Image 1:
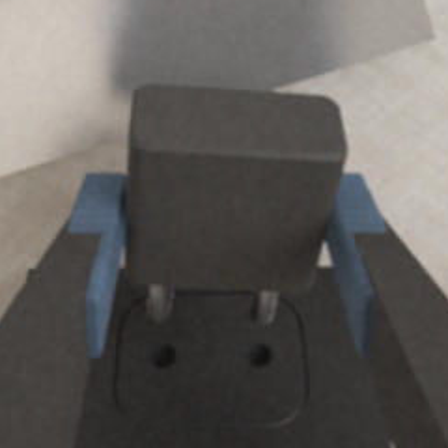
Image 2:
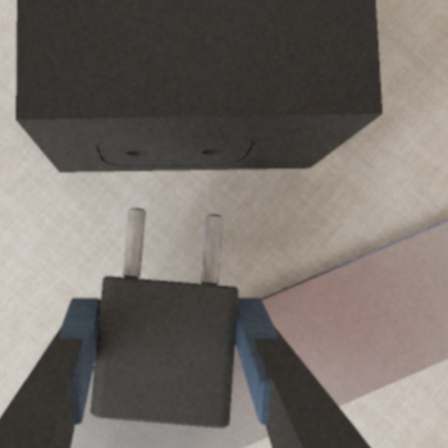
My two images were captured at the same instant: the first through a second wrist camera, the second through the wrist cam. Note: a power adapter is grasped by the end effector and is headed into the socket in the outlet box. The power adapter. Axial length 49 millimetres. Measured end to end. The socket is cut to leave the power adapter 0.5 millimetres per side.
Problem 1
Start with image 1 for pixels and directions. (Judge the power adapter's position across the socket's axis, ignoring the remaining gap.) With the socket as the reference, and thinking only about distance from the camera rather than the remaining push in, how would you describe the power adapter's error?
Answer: Closer to the camera than the target

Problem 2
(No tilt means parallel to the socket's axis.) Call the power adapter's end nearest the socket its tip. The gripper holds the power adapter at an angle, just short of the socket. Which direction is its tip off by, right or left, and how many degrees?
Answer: Left, 6 degrees

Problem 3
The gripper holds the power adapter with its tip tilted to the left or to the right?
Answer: The tip is tilted to the left.
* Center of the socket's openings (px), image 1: (210, 355)
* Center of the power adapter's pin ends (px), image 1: (209, 314)
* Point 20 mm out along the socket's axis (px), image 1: (209, 293)
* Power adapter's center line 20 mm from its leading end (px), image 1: (220, 244)
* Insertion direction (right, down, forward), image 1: [0.02, 0.79, 0.62]
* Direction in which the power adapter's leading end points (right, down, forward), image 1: [-0.08, 0.78, 0.62]
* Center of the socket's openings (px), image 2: (174, 152)
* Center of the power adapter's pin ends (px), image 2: (175, 212)
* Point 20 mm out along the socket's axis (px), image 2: (176, 232)
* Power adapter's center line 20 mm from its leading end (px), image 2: (169, 293)
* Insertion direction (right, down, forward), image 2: [-0.02, -0.99, 0.10]
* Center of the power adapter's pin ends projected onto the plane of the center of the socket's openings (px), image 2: (174, 151)
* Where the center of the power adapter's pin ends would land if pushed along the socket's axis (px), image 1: (210, 360)
